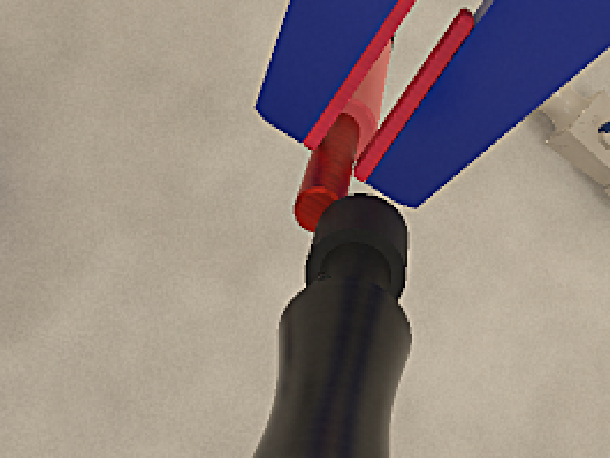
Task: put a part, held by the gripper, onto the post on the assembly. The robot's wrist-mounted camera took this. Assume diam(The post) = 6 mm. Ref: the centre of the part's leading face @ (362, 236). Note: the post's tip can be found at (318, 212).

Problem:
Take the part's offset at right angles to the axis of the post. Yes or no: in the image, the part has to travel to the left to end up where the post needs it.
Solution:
Yes
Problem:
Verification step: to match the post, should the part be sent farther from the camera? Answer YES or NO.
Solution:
NO
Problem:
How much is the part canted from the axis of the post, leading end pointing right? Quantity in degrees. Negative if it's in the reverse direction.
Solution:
0
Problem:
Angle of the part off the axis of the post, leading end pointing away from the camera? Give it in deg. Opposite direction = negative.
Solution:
1
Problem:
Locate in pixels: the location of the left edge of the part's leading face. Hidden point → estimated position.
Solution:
(316, 226)
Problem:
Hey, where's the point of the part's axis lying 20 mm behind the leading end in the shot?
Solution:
(349, 308)
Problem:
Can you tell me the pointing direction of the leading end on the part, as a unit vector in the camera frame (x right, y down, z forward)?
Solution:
[-0.01, -0.29, 0.96]
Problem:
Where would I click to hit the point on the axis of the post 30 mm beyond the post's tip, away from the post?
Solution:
(286, 329)
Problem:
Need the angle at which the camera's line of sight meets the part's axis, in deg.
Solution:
22
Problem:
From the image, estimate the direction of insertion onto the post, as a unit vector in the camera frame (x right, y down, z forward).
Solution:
[-0.01, -0.31, 0.95]
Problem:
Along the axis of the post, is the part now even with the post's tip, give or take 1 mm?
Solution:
yes
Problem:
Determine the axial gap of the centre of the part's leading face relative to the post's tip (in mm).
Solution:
0
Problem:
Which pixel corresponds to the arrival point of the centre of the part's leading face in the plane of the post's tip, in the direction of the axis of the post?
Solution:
(362, 235)
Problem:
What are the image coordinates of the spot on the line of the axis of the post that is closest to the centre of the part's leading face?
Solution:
(317, 212)
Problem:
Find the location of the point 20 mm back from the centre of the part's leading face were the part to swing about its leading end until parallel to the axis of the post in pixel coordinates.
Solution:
(349, 311)
